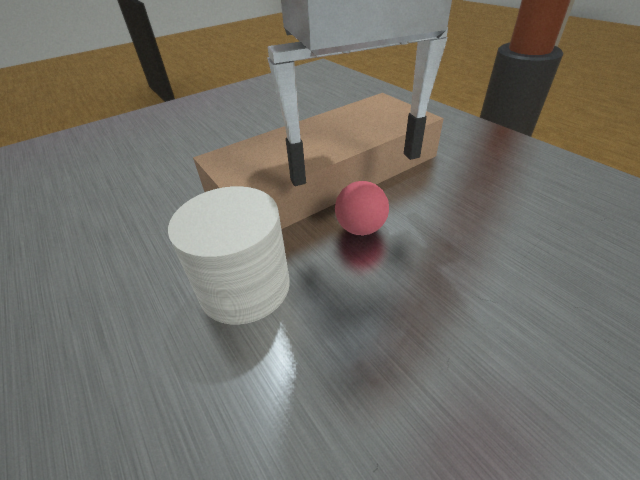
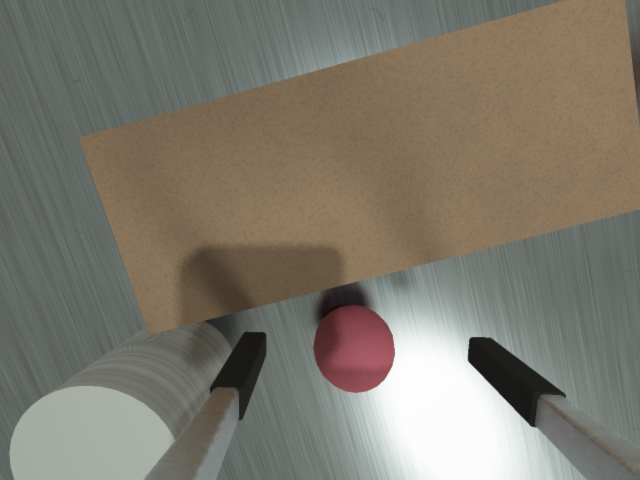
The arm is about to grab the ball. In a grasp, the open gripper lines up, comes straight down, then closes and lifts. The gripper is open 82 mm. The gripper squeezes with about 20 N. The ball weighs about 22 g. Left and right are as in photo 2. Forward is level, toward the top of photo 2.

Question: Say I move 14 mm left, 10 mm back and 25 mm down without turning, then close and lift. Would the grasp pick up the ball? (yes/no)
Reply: yes

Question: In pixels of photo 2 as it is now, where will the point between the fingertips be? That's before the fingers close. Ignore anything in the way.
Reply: [330, 339]

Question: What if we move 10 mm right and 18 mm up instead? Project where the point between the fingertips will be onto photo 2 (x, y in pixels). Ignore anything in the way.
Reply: [404, 375]

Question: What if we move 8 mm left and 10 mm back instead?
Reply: [347, 369]

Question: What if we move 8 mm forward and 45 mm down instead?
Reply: [353, 292]

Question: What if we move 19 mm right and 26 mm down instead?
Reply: [396, 320]
